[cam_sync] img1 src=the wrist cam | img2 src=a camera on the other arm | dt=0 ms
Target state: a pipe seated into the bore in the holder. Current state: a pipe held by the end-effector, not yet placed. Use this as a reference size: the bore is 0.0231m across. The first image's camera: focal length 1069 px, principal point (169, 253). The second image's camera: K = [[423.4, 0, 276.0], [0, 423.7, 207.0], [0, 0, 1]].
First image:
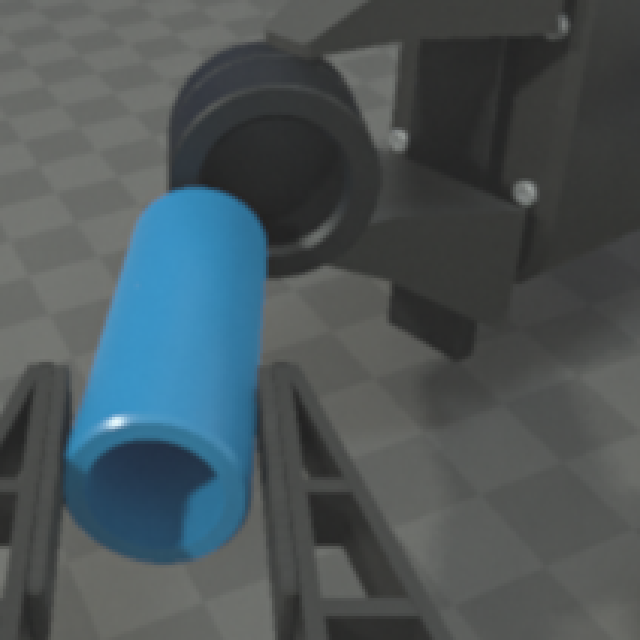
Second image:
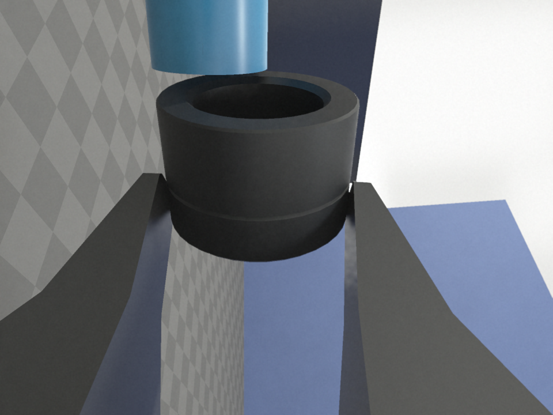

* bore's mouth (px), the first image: (274, 187)
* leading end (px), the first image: (198, 250)
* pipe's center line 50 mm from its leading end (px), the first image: (165, 433)
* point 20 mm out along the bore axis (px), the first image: (286, 243)
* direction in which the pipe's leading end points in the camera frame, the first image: [0.11, -0.47, 0.88]
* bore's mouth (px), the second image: (258, 94)
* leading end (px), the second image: (210, 67)
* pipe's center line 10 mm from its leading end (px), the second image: (208, 11)
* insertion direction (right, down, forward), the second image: [-0.02, 0.86, 0.52]
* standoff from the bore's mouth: 2 mm
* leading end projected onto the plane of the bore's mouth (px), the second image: (210, 75)
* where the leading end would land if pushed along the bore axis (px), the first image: (198, 245)
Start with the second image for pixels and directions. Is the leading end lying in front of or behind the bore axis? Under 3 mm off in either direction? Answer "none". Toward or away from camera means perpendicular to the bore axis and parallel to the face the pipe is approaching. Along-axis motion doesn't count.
behind
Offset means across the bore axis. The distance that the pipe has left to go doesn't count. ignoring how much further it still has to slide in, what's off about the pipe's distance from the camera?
it's too far
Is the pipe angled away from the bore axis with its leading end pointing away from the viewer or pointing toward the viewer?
toward
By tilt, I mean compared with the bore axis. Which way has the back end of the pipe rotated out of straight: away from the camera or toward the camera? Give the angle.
Away from the camera, 6°
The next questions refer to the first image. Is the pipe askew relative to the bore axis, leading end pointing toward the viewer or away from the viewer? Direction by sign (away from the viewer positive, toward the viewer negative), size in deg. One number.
1
